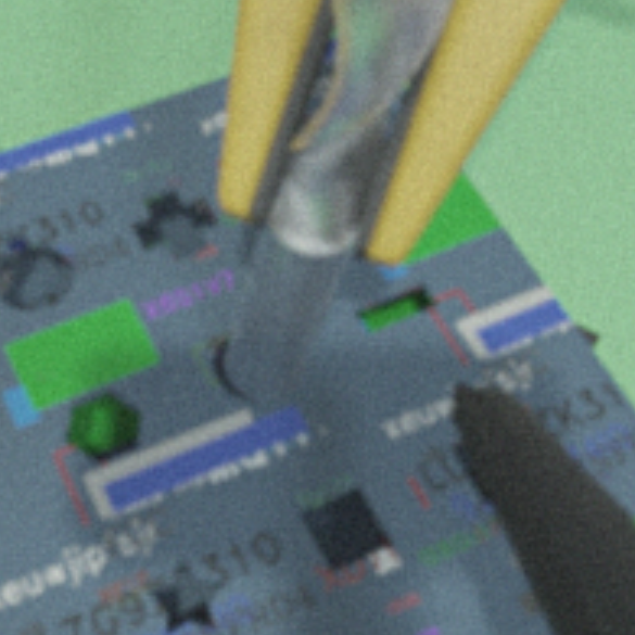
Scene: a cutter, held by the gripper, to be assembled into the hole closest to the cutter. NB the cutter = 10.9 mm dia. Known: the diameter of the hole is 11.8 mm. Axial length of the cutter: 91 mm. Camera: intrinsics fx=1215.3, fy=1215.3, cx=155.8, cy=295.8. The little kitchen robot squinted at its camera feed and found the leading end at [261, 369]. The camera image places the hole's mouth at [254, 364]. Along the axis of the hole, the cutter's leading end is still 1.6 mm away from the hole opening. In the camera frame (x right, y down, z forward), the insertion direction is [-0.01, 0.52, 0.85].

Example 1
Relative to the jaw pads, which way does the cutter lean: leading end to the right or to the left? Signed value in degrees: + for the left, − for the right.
4

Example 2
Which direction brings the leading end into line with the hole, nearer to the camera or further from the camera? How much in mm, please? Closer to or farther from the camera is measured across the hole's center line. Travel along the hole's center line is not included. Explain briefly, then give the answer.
Leading end at [261, 369], hole at [254, 364]
Gap along the axis ≈ 1.6 mm
Pushed straight in, it lands at [260, 375]
Its miss has a component of 8.9 px nearer to the camera
Scale that way ≈ 6.12 px/mm
Offset = 8.9 / 6.12 = 1.5 mm
Answer: 1.5 mm further

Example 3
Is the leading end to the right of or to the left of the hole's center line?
right

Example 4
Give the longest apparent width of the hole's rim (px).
82

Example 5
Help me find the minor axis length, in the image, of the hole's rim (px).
71

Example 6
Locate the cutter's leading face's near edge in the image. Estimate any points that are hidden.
[256, 396]

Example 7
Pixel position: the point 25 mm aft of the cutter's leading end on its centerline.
[292, 279]

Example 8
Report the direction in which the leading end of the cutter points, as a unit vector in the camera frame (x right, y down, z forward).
[-0.08, 0.50, 0.86]

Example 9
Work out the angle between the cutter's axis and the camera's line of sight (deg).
28

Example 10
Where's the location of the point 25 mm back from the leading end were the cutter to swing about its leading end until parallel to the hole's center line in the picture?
[279, 275]
